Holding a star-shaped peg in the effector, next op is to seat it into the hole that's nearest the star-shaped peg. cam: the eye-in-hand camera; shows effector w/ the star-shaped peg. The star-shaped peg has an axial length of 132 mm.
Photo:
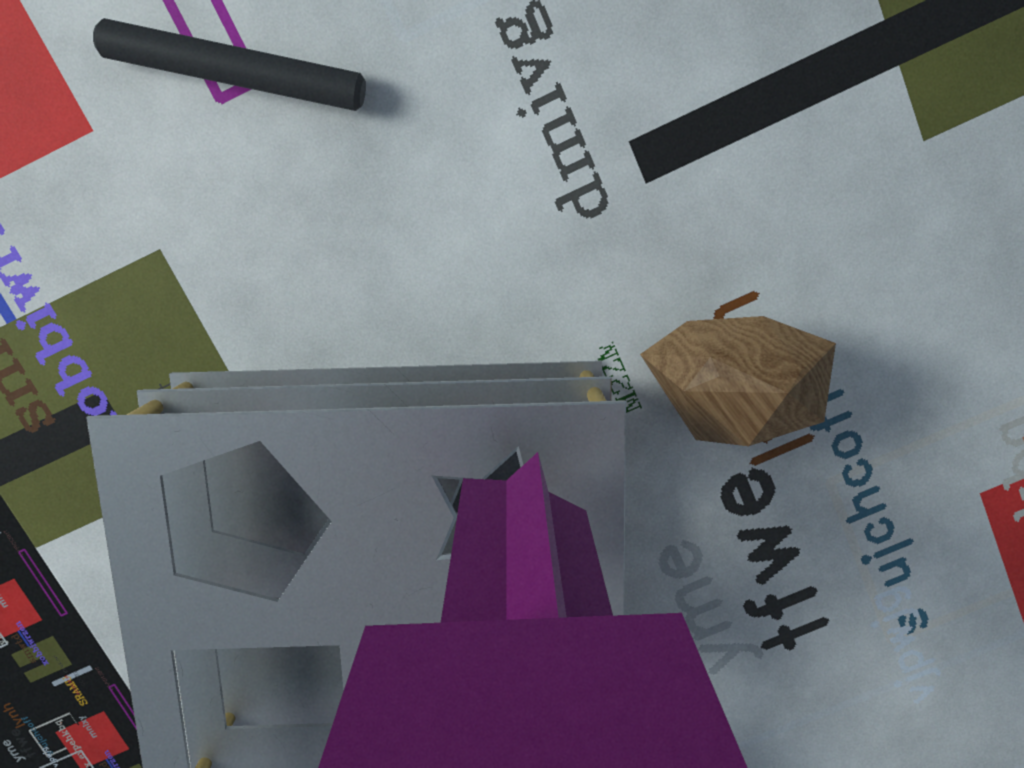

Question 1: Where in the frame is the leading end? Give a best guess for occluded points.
(519, 511)

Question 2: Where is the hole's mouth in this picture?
(496, 516)

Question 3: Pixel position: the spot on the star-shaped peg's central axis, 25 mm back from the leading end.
(520, 553)

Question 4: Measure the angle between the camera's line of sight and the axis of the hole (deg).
23.3

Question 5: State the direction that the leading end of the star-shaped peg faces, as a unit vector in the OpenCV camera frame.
[-0.01, -0.23, 0.97]

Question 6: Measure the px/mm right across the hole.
3.4

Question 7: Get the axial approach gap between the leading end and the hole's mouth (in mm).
19.8

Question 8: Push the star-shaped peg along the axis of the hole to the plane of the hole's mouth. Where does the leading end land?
(518, 484)

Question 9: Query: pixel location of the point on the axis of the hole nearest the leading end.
(495, 546)

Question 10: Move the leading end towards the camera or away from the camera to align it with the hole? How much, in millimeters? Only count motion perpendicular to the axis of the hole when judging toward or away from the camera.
10.0 mm away

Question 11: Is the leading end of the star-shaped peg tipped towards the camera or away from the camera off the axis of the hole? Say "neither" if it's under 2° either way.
neither
